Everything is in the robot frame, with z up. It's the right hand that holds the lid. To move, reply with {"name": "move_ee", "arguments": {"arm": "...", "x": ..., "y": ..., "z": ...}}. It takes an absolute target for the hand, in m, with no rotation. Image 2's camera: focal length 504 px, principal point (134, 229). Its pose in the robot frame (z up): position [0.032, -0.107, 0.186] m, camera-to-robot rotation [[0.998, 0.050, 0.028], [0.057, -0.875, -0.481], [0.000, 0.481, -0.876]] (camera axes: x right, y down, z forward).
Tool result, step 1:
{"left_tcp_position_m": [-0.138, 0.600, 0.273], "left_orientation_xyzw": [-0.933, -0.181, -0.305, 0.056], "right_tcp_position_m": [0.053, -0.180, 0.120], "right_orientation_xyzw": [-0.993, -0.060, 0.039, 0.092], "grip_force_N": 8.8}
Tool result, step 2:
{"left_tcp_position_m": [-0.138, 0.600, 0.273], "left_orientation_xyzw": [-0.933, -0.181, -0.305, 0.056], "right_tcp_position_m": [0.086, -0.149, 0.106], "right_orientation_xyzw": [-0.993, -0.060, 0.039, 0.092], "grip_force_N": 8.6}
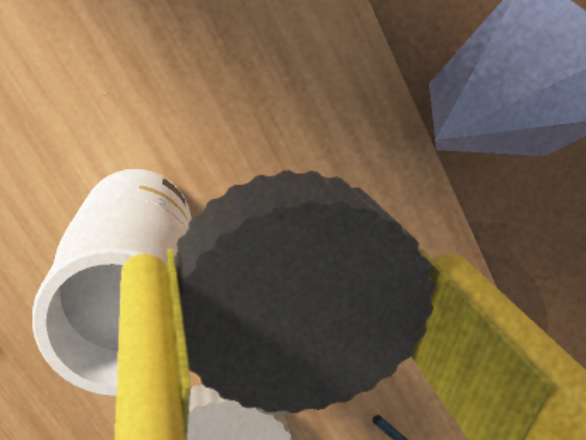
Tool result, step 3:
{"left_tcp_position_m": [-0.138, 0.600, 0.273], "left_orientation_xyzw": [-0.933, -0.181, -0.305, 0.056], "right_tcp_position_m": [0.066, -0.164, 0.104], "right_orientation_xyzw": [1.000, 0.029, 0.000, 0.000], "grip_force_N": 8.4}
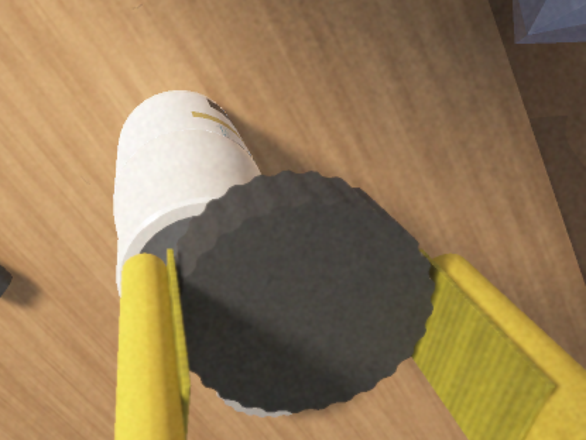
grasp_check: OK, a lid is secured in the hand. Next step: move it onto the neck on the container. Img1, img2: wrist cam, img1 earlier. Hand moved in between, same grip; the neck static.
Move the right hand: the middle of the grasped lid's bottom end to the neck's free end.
{"name": "move_ee", "arguments": {"arm": "right", "x": 0.052, "y": -0.172, "z": 0.094}}
